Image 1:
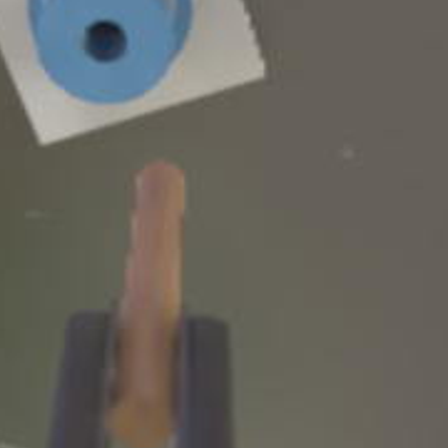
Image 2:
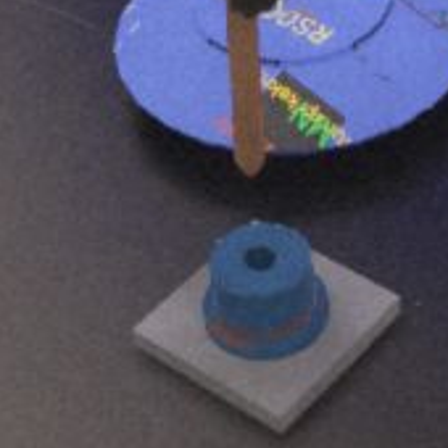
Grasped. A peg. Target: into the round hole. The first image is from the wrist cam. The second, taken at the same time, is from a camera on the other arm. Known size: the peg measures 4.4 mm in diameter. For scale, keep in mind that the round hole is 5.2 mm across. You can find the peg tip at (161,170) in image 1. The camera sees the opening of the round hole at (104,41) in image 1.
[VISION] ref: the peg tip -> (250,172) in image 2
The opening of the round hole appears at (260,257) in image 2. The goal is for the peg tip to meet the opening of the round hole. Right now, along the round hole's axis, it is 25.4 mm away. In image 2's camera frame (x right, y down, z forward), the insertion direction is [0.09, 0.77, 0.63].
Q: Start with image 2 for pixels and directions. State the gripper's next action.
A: Swing the peg's back end 3° to the left, pivoting on its leading end. Move the peg 8 mm away from the viewer. Then push it straight in.
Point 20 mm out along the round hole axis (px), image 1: (92,115)
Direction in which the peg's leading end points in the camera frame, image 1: [0.04, -0.42, 0.91]
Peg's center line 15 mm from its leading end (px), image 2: (246,90)
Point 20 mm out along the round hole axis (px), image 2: (249,163)
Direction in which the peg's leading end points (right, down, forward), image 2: [0.04, 0.80, 0.60]
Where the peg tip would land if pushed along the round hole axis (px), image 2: (264,294)
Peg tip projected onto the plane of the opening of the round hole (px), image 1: (166,69)
